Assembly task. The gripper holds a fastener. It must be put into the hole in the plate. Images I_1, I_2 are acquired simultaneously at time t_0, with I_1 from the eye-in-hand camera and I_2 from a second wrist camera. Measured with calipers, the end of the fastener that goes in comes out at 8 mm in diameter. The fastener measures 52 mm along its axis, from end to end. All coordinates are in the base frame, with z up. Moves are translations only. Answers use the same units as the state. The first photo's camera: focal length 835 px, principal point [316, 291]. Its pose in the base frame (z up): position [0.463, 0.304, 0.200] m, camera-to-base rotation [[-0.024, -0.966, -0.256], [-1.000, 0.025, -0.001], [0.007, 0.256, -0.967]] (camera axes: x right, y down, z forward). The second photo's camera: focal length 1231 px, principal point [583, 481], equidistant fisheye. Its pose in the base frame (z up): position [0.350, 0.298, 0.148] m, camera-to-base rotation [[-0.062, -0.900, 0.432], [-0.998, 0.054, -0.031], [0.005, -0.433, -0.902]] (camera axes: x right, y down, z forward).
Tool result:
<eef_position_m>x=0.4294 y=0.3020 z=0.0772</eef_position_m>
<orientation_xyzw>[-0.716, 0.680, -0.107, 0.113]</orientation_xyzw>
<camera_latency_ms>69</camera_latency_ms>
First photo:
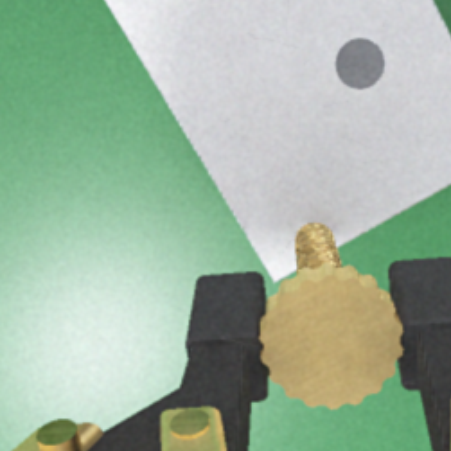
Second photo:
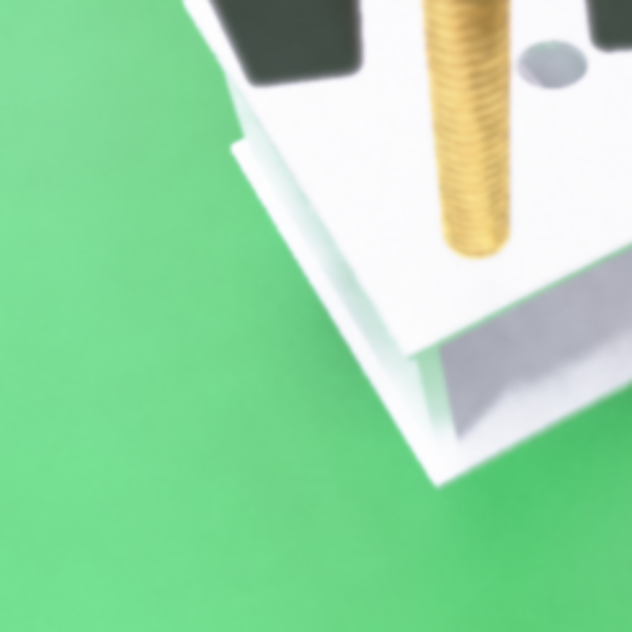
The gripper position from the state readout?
x=0.4294 y=0.3020 z=0.0772

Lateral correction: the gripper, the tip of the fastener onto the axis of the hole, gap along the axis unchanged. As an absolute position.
x=0.4622 y=0.2924 z=0.0772
